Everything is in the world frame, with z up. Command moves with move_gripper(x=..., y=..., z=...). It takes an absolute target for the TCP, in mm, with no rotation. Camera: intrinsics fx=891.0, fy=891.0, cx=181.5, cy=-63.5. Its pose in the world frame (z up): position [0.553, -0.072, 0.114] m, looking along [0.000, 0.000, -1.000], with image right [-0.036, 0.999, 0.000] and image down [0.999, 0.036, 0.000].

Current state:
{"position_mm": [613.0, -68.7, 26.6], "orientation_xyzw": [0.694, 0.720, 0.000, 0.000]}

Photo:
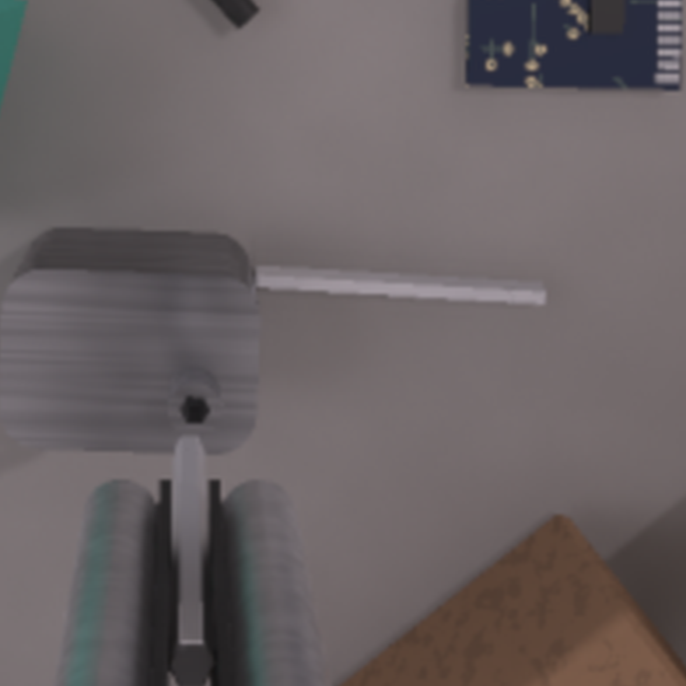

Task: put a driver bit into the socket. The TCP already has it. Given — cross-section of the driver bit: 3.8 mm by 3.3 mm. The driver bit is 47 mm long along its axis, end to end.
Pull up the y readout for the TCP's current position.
-68.7 mm
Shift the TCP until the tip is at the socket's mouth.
move_gripper(x=612.7, y=-67.9, z=17.8)
